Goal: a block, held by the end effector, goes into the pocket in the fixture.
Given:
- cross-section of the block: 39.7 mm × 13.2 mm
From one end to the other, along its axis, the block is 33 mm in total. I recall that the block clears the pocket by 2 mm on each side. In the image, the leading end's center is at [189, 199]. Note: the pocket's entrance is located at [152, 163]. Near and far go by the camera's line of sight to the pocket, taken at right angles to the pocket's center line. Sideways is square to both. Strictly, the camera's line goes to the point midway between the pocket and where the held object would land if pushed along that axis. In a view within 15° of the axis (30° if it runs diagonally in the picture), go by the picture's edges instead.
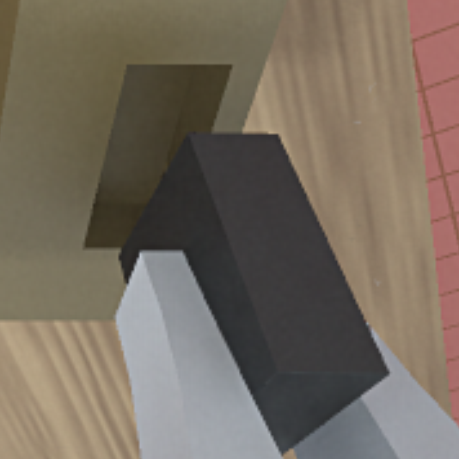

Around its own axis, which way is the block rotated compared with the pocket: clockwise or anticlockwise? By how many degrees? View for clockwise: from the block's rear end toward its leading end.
0°
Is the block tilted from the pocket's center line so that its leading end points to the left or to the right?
Right
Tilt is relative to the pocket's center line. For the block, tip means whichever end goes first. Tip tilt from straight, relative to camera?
11° toward the camera.
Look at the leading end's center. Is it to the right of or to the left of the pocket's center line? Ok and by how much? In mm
2.6 mm right
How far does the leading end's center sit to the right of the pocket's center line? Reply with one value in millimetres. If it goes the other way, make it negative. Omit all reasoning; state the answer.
2.6
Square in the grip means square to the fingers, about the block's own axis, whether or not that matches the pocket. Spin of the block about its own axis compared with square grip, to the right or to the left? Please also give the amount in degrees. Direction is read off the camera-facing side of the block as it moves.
0°
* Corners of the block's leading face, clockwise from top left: [187, 131], [277, 132], [191, 256], [117, 254]
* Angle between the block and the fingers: 8°
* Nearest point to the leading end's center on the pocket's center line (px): [172, 203]
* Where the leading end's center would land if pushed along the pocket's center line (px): [168, 159]
